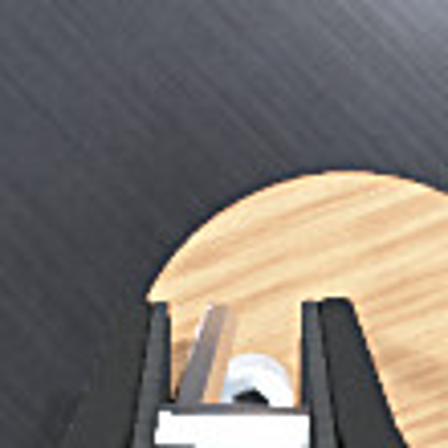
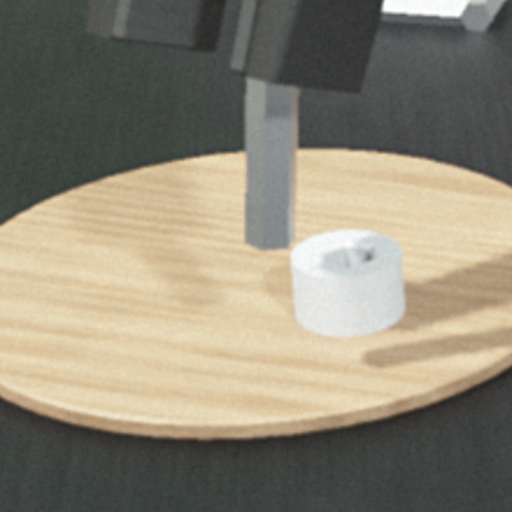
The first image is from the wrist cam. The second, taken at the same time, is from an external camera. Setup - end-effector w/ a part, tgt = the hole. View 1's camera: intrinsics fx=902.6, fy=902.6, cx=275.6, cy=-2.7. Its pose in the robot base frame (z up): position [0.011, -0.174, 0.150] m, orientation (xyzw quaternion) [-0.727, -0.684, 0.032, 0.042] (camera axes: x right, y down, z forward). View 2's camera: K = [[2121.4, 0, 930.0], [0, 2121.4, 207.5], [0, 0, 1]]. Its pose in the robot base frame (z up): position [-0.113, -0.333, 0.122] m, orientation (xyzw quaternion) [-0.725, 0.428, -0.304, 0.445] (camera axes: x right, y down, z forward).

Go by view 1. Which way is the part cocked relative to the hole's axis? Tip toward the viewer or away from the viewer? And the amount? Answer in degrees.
4° toward
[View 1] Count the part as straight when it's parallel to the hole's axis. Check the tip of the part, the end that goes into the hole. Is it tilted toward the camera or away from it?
Toward the camera
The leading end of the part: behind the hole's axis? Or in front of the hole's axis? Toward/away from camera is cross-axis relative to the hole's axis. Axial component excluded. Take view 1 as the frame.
in front
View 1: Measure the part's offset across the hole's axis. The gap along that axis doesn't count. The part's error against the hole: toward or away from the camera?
Toward
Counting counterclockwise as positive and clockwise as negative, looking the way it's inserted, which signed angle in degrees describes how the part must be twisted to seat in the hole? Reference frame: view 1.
20°
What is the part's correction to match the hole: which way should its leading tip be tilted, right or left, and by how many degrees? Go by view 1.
Left, 2 degrees
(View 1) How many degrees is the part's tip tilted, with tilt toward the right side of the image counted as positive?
2°
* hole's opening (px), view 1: [251, 410]
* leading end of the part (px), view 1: [220, 318]
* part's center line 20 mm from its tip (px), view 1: [204, 372]
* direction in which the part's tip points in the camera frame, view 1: [0.03, 0.03, 1.00]
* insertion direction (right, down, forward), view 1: [-0.01, 0.10, 0.99]
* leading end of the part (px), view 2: [269, 243]
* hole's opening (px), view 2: [347, 254]
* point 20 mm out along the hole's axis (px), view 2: [337, 94]
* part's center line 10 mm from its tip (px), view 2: [271, 157]
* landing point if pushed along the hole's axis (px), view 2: [275, 314]
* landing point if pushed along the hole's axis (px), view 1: [223, 304]
